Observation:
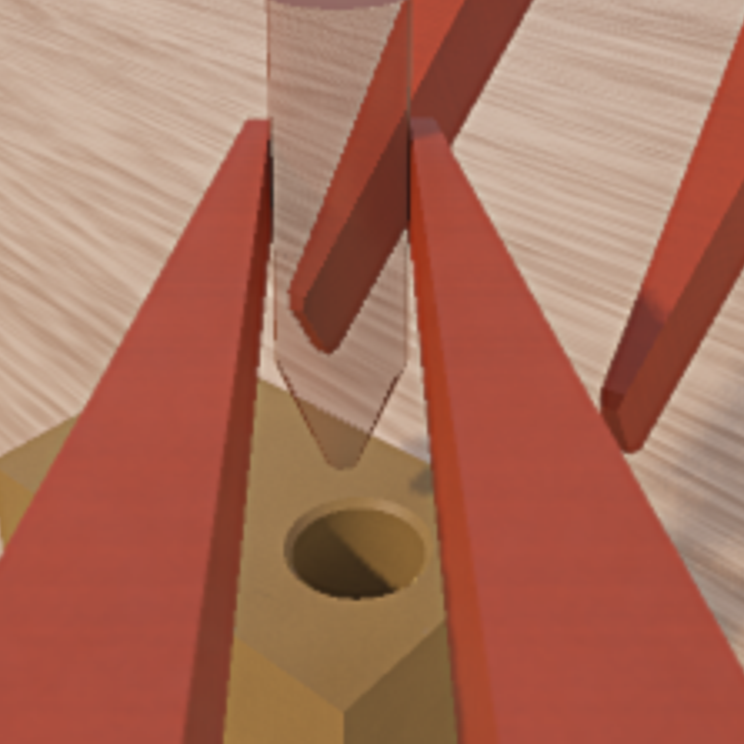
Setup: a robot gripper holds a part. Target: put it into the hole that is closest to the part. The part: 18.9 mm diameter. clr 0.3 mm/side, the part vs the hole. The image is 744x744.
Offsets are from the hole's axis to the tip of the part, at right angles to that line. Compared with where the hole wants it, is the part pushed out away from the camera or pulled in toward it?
Pushed out

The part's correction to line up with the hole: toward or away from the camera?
Toward

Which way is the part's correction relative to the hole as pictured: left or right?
Right

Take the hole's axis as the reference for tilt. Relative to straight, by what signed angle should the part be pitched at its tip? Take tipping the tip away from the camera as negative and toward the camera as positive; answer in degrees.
-2°
